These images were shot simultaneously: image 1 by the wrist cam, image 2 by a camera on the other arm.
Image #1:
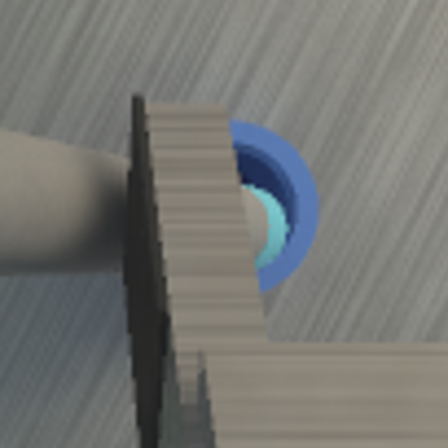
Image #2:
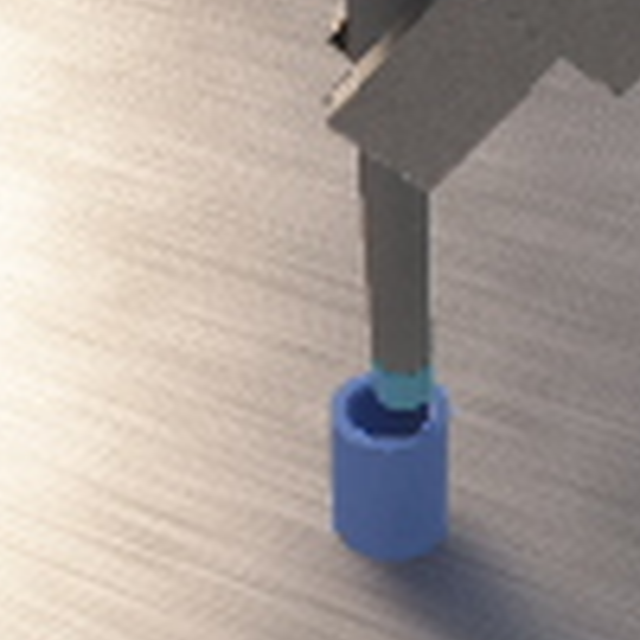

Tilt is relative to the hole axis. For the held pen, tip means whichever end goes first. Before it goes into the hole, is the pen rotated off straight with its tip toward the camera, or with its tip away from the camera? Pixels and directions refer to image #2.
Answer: It's rotated with its tip away from the camera.
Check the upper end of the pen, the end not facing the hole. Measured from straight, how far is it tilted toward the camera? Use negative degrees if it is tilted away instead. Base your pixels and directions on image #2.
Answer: 18°
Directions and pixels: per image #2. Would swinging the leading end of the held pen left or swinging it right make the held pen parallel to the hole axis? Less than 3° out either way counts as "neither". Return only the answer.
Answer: neither
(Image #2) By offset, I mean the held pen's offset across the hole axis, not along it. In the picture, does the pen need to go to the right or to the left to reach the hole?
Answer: It needs to go to the left.
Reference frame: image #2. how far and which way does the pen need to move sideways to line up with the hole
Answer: 2 mm left
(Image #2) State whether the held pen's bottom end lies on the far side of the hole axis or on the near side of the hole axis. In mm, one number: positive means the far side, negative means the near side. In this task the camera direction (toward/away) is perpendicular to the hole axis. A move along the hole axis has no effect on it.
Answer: 1
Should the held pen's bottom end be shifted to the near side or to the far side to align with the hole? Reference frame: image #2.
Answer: near side
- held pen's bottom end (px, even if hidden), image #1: (245, 229)
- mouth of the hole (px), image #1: (230, 209)
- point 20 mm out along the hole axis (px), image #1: (254, 208)
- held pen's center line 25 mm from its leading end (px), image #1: (202, 224)
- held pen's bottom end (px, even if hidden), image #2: (402, 388)
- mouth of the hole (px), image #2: (389, 408)
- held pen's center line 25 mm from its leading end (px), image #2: (399, 310)
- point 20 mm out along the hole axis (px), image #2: (389, 320)
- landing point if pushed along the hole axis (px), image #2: (402, 403)
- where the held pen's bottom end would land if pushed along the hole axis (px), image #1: (241, 228)
